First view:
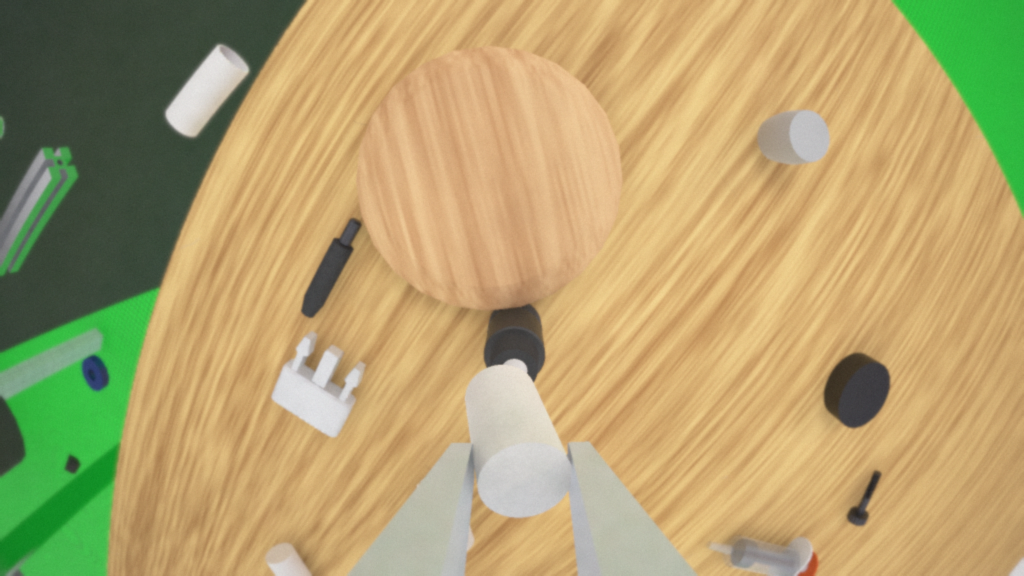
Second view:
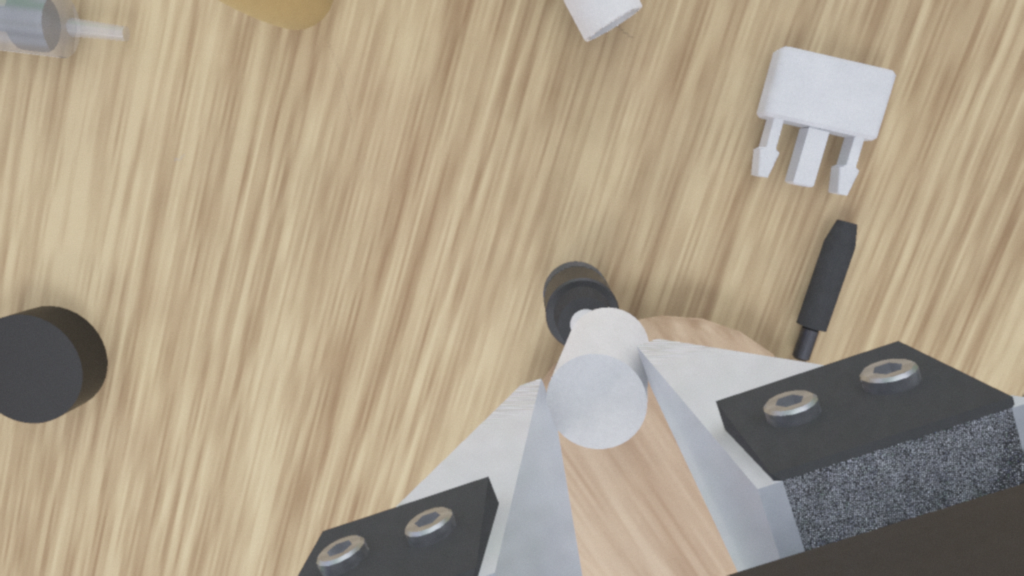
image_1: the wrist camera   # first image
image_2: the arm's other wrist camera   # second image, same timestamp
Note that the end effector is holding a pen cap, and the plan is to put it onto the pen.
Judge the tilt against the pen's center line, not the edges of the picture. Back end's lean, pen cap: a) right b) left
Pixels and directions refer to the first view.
a
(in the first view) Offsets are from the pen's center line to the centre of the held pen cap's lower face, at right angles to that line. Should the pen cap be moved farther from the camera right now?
Yes
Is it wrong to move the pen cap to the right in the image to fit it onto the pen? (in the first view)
No
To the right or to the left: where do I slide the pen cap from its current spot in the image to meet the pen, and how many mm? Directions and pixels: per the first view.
To the right, 3 mm
